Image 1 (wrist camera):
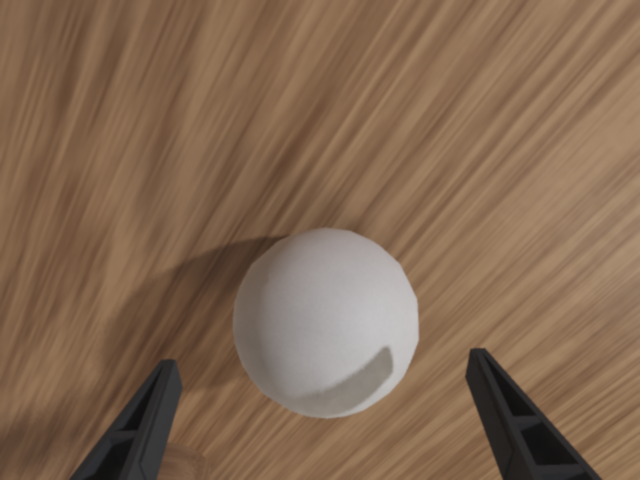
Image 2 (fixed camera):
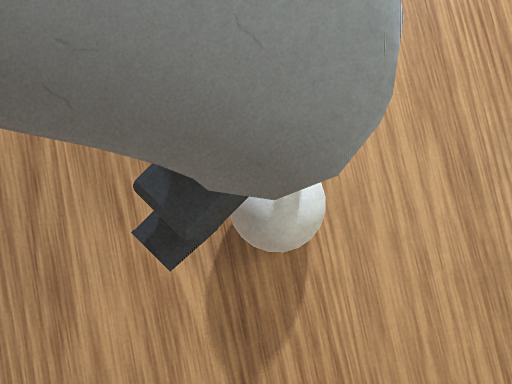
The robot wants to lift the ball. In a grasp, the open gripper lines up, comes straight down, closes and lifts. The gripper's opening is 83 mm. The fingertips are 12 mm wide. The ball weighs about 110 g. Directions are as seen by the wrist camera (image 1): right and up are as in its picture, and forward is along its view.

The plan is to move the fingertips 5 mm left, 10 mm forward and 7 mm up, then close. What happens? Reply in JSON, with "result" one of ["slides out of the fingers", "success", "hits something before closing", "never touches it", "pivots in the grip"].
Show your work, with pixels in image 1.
Open fingertips: (174, 341) and (442, 331)
Their height above the table: 66 mm
Way in: clear.
The fingers overlap it by 1 mm from their tips.
They meet a corner or a slope.
That's too steep for friction to hold.
Answer: {"result": "slides out of the fingers"}

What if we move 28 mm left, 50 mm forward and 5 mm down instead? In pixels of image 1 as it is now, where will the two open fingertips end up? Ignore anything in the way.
(146, 349) and (356, 341)

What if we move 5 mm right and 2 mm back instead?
(194, 375) and (486, 364)

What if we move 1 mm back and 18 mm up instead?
(179, 311) and (467, 301)

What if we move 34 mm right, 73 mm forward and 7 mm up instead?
(305, 311) and (493, 304)

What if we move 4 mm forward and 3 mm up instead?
(183, 361) and (463, 350)
